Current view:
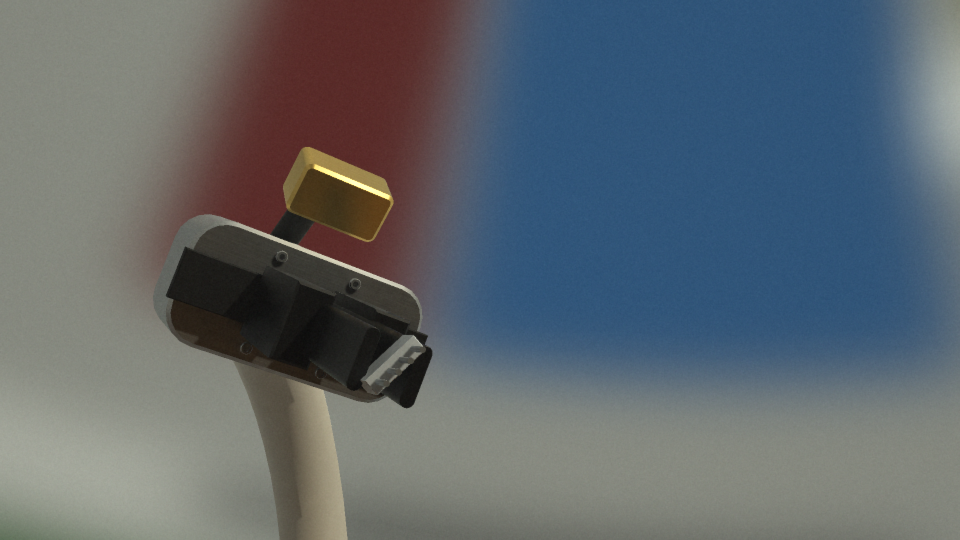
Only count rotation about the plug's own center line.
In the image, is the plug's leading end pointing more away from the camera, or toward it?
toward
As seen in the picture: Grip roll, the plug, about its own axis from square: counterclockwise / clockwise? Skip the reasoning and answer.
clockwise
